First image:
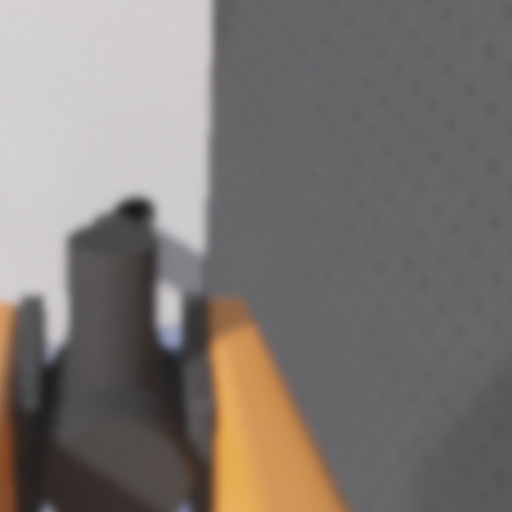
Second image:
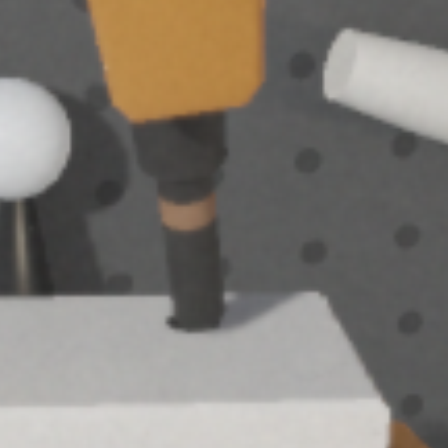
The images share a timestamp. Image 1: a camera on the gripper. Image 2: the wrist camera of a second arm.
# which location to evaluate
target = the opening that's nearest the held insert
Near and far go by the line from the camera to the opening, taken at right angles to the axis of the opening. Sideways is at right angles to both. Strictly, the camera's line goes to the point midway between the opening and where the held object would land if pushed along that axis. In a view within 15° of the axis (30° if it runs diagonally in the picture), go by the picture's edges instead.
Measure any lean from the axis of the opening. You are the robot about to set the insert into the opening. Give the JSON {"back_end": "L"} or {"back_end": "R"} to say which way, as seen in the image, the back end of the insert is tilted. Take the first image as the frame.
{"back_end": "L"}

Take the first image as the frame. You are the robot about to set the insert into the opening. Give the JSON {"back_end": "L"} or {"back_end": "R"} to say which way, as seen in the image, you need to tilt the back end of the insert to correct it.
{"back_end": "R"}

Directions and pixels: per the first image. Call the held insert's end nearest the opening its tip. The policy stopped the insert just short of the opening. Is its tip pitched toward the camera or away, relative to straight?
Its tip is pitched away from the camera.

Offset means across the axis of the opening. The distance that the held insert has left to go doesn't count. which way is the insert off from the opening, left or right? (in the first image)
left

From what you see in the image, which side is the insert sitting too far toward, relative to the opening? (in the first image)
The left
